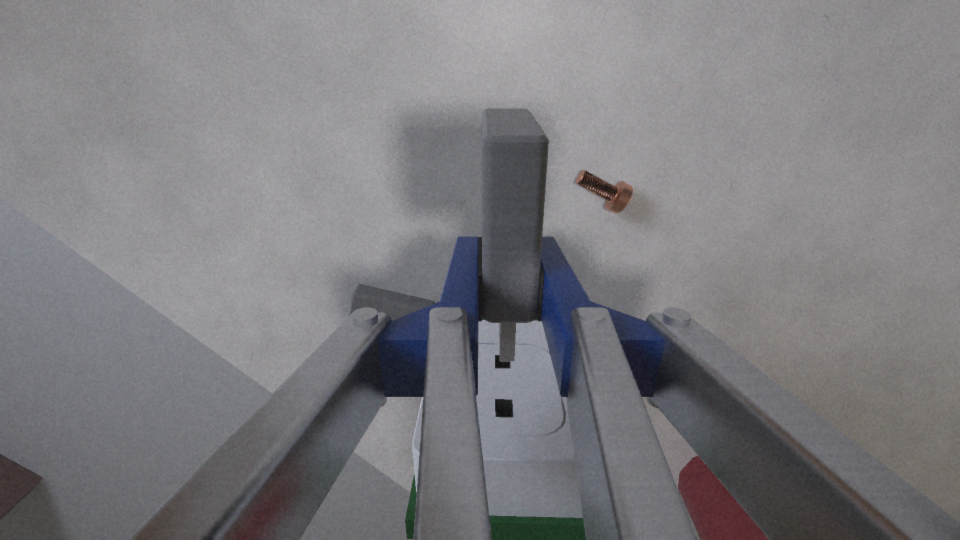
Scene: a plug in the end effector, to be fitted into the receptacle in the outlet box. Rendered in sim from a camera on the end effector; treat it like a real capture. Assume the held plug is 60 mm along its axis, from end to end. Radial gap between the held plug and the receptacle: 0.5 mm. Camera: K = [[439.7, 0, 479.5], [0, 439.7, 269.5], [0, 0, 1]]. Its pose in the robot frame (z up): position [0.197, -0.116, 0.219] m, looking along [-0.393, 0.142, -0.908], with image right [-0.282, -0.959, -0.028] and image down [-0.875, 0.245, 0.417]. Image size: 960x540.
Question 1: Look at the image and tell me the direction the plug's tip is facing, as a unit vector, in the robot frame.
[-0.96, 0.28, -0.06]
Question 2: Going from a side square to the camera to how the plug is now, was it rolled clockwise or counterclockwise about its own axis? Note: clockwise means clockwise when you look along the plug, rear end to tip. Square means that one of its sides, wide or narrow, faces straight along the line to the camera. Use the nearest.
counterclockwise
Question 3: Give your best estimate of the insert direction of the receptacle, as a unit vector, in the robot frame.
[-0.96, 0.28, 0.00]
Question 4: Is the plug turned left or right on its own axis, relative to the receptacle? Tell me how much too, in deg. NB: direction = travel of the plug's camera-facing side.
2° right
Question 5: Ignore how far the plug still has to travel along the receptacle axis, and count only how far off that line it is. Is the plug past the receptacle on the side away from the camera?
Yes
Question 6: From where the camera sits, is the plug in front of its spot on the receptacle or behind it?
behind
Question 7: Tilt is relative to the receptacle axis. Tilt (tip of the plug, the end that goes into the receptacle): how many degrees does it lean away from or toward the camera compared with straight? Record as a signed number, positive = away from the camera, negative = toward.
3°
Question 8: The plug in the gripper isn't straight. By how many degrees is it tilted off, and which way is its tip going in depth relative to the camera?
3°, tip away from the camera
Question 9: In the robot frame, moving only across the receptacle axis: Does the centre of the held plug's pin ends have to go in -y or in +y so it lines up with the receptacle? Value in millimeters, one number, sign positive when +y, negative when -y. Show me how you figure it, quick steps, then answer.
Move right ≈ 0.1 mm, along [-0.28, -0.96, 0.04]
Move away from the camera ≈ -2.1 mm, along [-0.01, -0.04, -1.00]
y: 0.1 × -0.96 + -2.1 × -0.04 = 0.0 mm
Answer: 0.0
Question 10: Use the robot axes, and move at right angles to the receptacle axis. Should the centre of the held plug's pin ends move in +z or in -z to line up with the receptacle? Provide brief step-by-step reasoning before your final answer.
Move right ≈ 0.1 mm, along [-0.28, -0.96, 0.04]
Move away from the camera ≈ -2.1 mm, along [-0.01, -0.04, -1.00]
z: 0.1 × 0.04 + -2.1 × -1.0 = 2.1 mm
Answer: +z
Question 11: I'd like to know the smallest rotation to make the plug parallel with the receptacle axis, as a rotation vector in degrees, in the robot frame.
[1, 3, 0]
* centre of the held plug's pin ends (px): [504, 331]
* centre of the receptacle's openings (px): [503, 383]
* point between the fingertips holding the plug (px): [505, 257]
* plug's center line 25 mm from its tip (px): [506, 255]
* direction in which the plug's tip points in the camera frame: [0.00, 0.88, 0.47]
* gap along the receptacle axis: 17.4 mm
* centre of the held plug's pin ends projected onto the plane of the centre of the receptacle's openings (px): [503, 378]
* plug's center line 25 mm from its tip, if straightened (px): [506, 253]
